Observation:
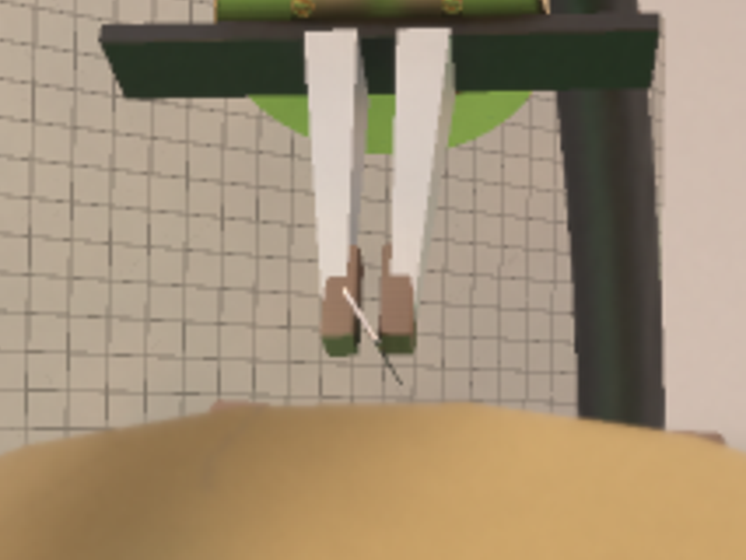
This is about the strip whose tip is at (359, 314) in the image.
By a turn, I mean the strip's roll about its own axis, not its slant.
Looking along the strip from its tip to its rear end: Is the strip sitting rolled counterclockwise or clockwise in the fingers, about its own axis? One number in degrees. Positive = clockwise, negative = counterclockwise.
-31.9
